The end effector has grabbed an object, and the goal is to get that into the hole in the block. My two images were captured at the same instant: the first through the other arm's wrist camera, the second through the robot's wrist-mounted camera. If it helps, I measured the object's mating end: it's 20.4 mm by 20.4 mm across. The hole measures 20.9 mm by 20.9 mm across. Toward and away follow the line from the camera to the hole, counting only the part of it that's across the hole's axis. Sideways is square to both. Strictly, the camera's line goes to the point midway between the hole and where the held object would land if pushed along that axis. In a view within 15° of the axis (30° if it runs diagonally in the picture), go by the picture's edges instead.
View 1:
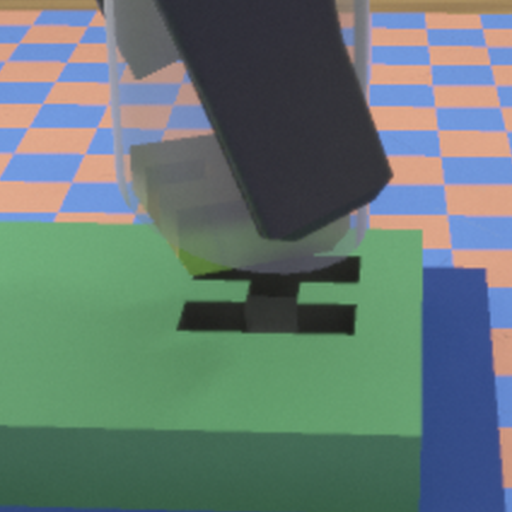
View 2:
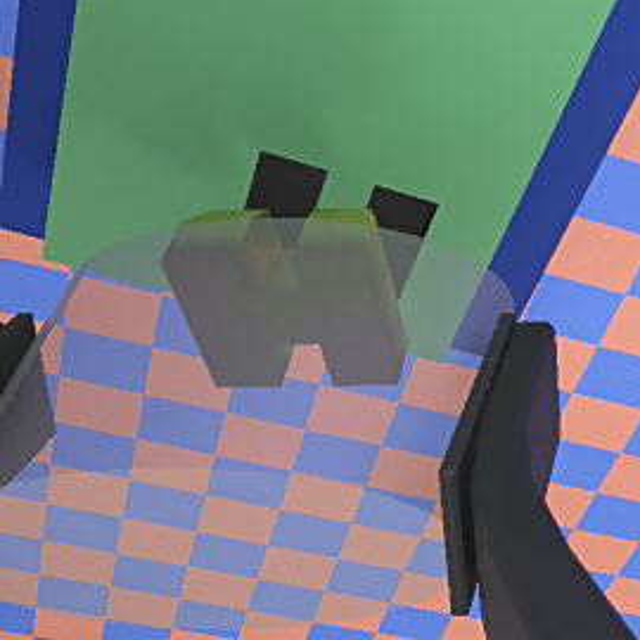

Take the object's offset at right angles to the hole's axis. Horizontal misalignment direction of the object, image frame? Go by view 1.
left
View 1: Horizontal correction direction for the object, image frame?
right
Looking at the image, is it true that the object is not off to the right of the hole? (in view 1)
Yes
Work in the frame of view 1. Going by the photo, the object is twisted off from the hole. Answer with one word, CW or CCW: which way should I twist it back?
CW
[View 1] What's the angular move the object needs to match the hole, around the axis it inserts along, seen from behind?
25 degrees clockwise
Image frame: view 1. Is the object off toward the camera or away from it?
toward
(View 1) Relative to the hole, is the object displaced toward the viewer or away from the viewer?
Toward the viewer
